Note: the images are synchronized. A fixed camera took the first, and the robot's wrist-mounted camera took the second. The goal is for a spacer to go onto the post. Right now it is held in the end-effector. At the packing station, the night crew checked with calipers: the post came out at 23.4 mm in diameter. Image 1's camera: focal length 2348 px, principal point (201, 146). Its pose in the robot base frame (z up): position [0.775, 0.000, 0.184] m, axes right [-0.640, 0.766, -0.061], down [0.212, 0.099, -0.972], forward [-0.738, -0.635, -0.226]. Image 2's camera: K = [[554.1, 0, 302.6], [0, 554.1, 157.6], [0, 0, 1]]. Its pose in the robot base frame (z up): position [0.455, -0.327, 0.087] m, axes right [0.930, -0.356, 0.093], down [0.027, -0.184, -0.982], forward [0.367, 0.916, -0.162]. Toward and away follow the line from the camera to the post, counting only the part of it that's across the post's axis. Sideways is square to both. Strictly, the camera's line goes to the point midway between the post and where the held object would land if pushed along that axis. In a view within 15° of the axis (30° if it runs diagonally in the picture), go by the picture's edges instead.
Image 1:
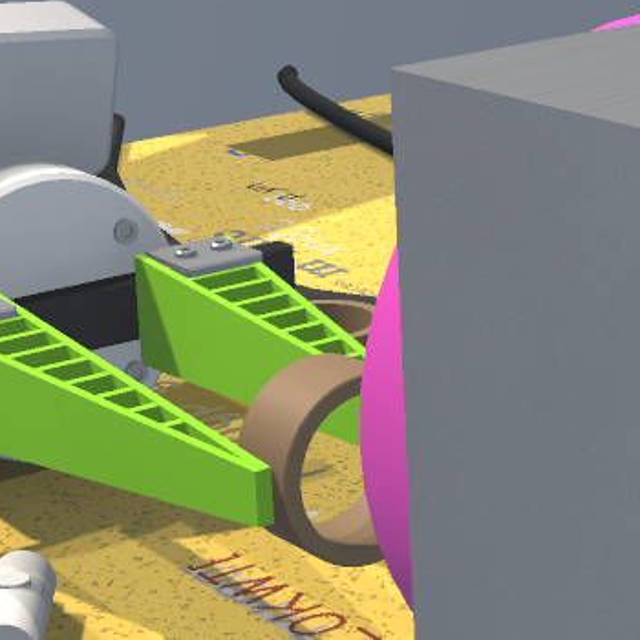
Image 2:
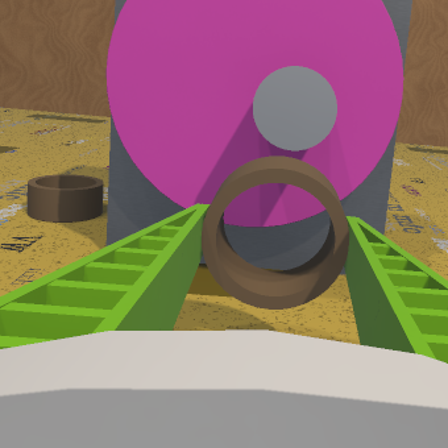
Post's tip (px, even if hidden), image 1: (451, 364)
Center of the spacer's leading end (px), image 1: (368, 470)
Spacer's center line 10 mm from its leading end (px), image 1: (332, 454)
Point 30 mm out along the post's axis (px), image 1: (336, 317)
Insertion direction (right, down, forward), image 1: [0.50, 0.16, -0.85]
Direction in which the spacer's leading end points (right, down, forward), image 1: [0.51, 0.14, -0.85]
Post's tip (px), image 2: (295, 108)
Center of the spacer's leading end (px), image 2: (276, 220)
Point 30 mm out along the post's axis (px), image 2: (296, 119)
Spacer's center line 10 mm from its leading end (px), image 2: (276, 234)
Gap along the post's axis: 26.5 mm
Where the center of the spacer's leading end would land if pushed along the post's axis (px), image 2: (279, 194)
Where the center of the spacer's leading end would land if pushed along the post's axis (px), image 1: (470, 521)
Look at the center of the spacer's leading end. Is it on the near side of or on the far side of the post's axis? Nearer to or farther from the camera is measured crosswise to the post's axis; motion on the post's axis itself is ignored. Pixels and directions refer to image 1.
Far side
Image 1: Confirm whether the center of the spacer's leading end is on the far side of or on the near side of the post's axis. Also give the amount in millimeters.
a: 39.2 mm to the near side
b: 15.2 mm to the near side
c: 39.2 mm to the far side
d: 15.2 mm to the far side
d
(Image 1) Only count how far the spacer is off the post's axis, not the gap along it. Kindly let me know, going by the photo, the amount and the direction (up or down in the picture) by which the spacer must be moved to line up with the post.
Up, 19.6 mm
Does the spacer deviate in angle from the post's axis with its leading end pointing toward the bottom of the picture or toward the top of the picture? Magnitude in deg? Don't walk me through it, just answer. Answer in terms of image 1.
Up, 1 deg
